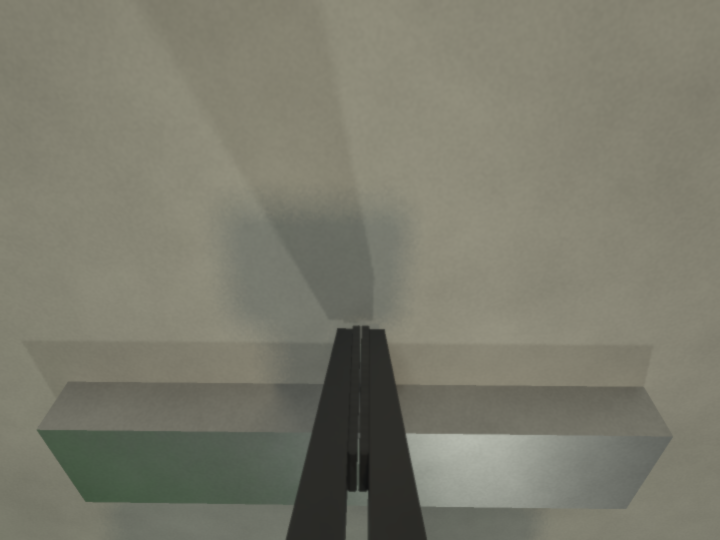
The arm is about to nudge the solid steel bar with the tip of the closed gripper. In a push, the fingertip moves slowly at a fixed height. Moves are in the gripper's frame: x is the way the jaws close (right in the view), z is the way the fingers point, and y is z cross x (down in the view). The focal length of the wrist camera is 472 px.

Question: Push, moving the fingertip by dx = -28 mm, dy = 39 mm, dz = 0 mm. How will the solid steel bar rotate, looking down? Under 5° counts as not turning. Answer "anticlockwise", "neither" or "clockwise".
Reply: anticlockwise

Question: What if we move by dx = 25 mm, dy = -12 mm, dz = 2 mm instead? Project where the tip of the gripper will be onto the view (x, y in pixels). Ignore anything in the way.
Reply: (478, 304)

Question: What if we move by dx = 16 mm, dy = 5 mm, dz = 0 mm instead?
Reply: (427, 361)

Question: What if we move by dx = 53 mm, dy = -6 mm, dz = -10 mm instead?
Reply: (618, 365)

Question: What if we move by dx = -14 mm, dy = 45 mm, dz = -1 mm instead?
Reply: (310, 457)
